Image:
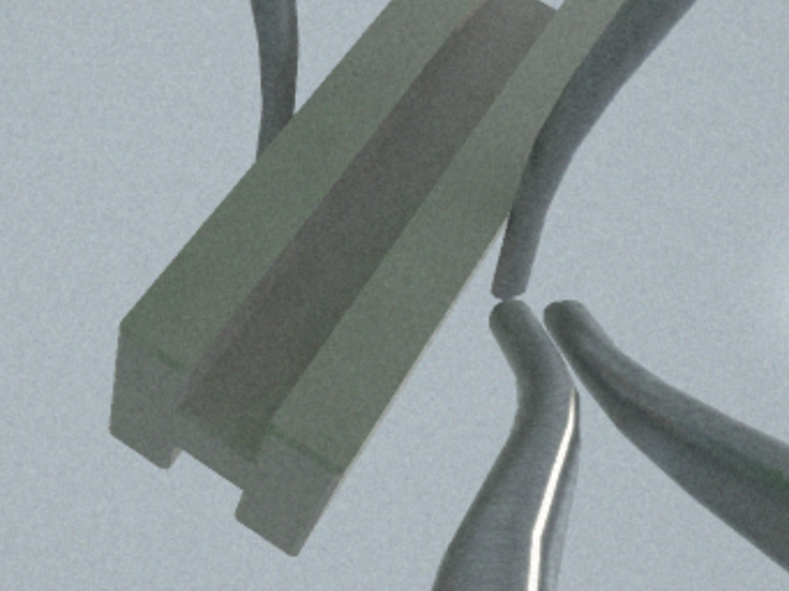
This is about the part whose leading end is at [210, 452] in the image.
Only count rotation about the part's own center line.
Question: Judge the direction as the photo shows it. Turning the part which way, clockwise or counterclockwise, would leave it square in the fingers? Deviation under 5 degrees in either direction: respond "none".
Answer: Counterclockwise
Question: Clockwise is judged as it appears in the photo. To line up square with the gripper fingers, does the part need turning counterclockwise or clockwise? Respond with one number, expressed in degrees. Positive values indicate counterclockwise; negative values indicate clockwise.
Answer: 17
